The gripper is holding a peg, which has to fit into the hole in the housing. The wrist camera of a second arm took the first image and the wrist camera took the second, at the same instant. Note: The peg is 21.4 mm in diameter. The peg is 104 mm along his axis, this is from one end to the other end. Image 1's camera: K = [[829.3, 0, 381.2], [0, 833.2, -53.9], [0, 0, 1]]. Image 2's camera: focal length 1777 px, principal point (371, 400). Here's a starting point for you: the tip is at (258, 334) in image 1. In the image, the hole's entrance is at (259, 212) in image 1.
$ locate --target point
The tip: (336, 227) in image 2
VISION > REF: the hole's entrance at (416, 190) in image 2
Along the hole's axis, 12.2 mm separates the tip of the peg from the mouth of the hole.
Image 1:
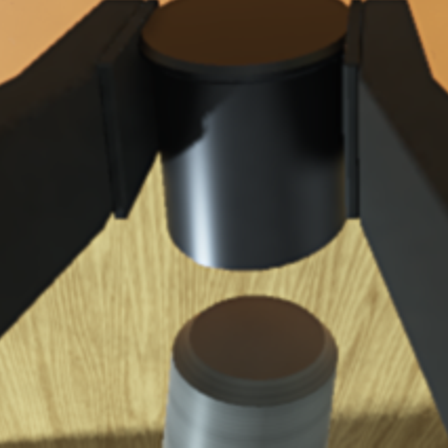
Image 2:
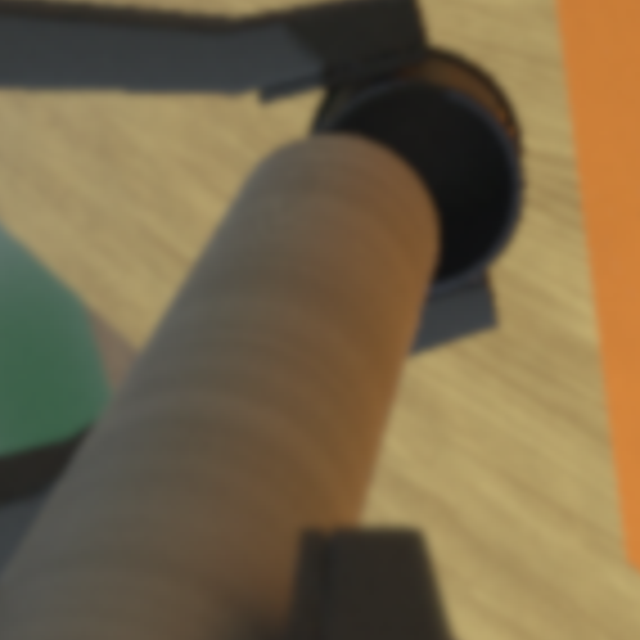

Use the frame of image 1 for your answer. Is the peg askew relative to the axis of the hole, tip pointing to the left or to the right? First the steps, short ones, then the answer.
Tip at (258, 334)
10 mm back along its center line: (250, 403)
If it were straight, that would be at (261, 394)
The difference has a component of 11.4 px to the left
At about 7.73 px/mm, that's 11.4 / 7.73 = 1.5 mm
Its tail end leans asin(1.5 / 10) = 9° that way, so its tip points to the right
Answer: right

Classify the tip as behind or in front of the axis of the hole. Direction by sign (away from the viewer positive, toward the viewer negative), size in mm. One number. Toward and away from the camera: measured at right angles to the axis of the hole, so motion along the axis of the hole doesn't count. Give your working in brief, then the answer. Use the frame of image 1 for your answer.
Tip at (258, 334), hole at (259, 212)
Gap along the axis ≈ 12.2 mm
Pushed straight in, it lands at (253, 254)
Its miss has a component of 41.6 px toward the viewer
Scale that way ≈ 4.88 px/mm
Offset = 41.6 / 4.88 = 8.5 mm
Answer: -8.5

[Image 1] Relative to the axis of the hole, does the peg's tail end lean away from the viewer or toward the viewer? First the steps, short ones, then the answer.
Tip at (258, 334)
10 mm back along its center line: (250, 403)
If it were straight, that would be at (261, 394)
The difference has a component of 8.1 px toward the viewer
At about 6.21 px/mm, that's 8.1 / 6.21 = 1.3 mm
Its tail end leans asin(1.3 / 10) = 7° that way, so its tip points away from the viewer
Answer: toward
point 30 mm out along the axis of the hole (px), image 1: (268, 388)
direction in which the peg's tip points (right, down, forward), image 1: [0.12, -0.98, -0.16]
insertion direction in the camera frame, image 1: [0.00, -0.95, -0.31]
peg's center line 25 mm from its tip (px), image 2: (296, 321)
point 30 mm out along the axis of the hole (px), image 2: (419, 245)
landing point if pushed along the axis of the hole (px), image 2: (340, 206)

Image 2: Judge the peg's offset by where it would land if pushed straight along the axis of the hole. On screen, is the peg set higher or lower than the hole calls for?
lower

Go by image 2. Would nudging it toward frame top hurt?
No

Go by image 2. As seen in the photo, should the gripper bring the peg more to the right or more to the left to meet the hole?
It should bring it more to the right.

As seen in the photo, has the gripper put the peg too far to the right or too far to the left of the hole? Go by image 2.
It has put it too far to the left.
